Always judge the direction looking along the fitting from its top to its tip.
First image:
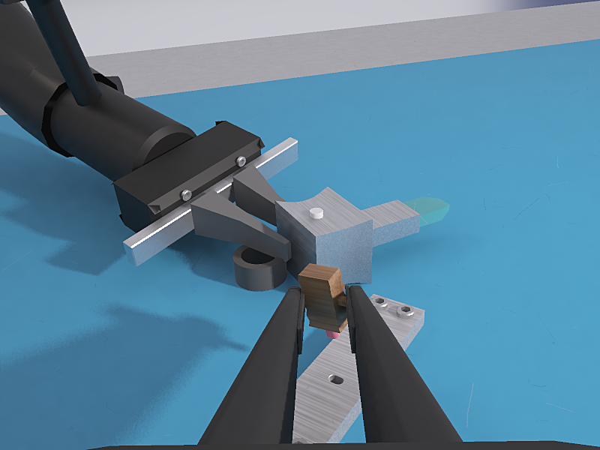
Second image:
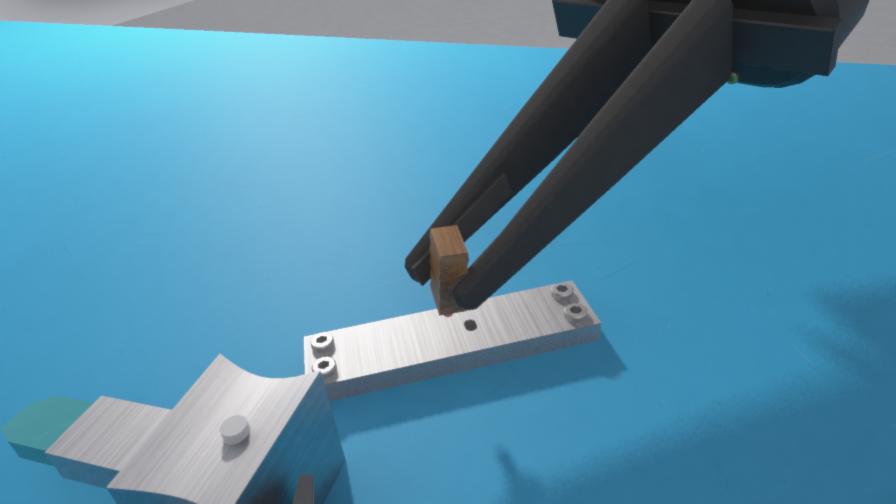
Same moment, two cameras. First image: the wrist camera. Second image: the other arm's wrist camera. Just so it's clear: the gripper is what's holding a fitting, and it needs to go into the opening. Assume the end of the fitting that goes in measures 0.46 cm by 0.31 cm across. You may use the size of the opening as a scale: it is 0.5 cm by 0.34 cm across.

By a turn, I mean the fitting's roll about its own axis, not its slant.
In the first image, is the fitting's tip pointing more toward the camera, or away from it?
Away
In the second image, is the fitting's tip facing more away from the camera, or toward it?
Away
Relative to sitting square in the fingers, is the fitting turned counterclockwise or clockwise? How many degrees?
Clockwise, 31°
